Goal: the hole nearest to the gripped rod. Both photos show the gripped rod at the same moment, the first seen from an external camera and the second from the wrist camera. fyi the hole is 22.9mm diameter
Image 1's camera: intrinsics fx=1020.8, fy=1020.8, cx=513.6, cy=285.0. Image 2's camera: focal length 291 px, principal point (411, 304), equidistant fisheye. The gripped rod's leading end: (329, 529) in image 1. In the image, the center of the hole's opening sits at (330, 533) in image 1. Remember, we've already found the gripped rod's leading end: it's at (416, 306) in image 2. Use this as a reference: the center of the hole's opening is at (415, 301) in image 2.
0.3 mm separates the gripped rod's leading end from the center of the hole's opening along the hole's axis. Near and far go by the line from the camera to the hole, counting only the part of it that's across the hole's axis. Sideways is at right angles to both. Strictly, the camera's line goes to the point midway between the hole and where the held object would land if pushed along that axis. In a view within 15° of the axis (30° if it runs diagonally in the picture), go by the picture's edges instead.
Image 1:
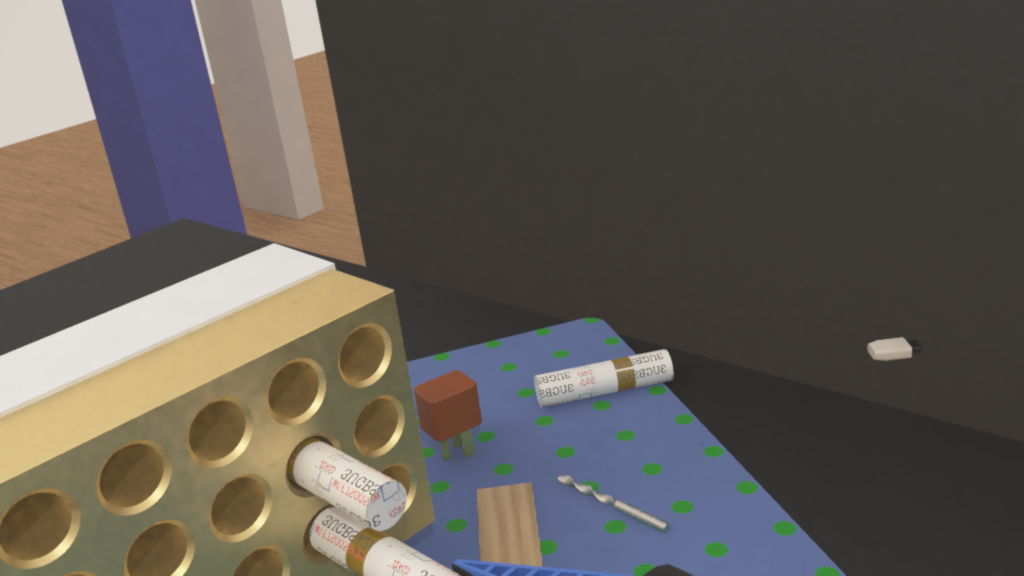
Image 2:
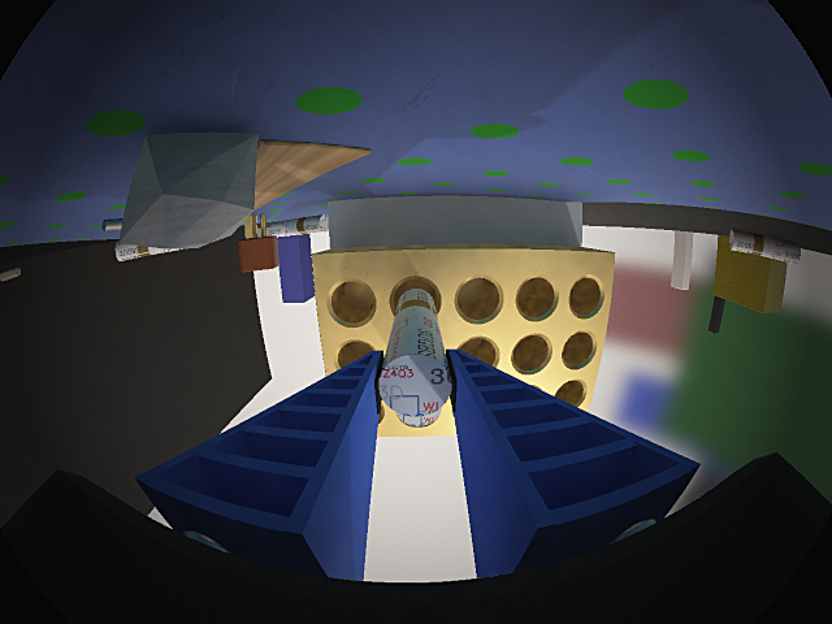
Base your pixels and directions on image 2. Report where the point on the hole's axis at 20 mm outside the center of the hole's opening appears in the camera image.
(416, 312)

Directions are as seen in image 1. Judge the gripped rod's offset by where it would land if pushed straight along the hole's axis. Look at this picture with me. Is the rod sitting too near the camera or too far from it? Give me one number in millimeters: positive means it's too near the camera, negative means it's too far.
+2.2 mm

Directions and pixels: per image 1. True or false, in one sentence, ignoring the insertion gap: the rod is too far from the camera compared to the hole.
False, it is not too far from the camera.

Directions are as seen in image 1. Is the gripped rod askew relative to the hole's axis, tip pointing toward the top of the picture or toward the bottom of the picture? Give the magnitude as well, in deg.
Down, 1 deg

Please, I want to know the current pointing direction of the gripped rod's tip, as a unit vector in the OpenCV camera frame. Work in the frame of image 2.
[0.02, -0.25, 0.97]

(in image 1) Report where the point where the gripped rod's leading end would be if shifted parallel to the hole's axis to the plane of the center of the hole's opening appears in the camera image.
(328, 528)

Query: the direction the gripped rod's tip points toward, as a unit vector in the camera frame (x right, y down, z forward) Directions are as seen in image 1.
[-0.73, -0.20, 0.66]

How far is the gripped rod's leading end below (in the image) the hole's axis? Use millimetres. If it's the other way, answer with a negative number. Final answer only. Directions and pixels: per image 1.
-1.2

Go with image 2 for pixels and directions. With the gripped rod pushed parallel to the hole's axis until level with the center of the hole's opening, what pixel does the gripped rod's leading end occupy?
(416, 306)

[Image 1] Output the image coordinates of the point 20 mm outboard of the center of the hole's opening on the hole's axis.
(360, 552)

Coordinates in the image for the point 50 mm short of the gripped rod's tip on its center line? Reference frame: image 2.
(415, 343)
